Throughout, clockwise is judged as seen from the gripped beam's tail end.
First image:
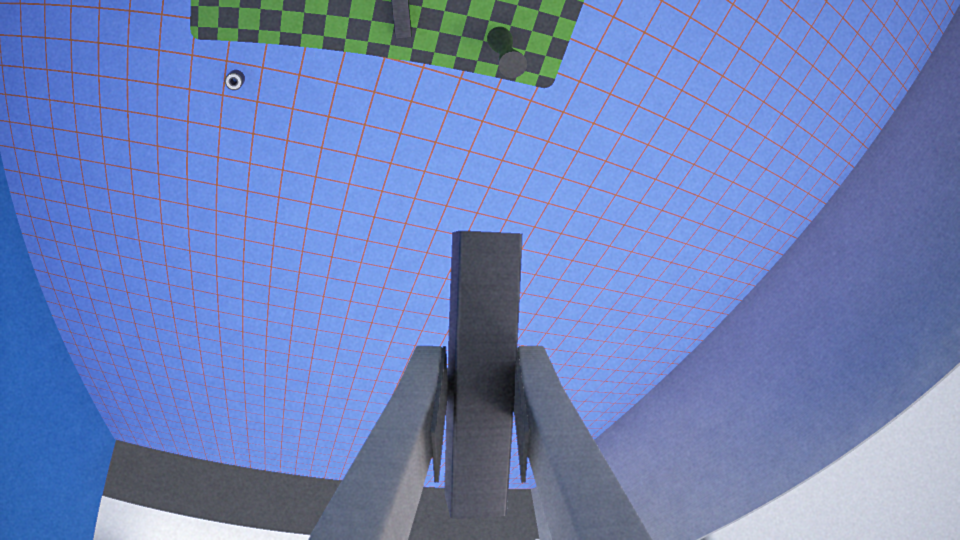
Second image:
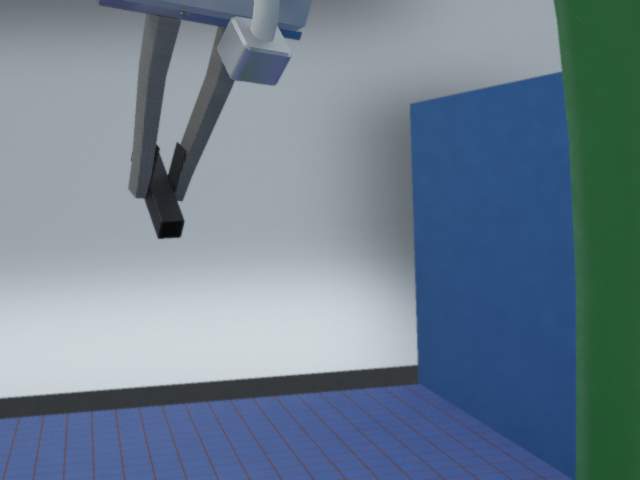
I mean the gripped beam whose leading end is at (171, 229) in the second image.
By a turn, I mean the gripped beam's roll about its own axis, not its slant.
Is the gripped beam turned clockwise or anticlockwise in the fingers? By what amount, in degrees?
clockwise, 11°
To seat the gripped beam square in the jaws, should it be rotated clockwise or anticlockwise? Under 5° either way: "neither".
anticlockwise
